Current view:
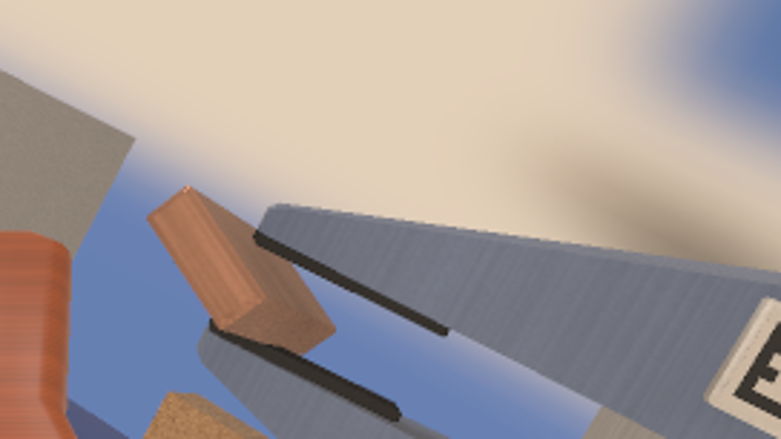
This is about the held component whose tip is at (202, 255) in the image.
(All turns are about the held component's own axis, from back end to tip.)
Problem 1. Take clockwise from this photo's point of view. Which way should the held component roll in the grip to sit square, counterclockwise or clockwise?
Counterclockwise
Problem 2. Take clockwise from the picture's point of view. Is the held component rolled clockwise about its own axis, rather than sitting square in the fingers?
Yes
